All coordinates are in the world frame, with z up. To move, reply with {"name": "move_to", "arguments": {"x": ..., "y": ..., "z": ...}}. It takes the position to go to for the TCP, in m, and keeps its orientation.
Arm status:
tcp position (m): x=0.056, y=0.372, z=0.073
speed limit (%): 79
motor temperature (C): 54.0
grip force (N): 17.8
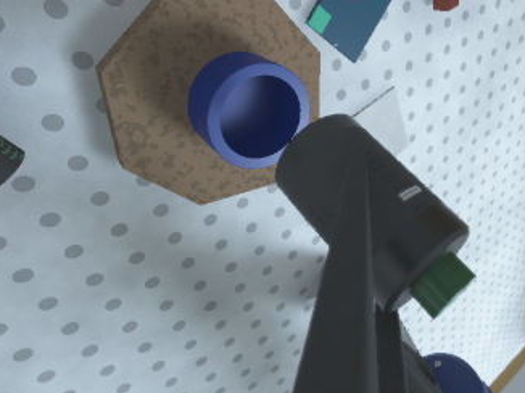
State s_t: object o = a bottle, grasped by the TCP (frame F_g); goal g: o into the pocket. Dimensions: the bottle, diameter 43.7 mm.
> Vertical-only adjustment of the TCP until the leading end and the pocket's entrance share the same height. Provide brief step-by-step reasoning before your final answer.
Now at x=0.056, y=0.372, z=0.073
Move by x=0.000, y=0.000, z=-0.050
x: 0.056 + 0.000 = 0.056
y: 0.372 + 0.000 = 0.372
z: 0.073 - 0.050 = 0.023
=> {"name": "move_to", "arguments": {"x": 0.056, "y": 0.372, "z": 0.023}}
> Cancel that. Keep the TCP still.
{"name": "move_to", "arguments": {"x": 0.056, "y": 0.372, "z": 0.073}}
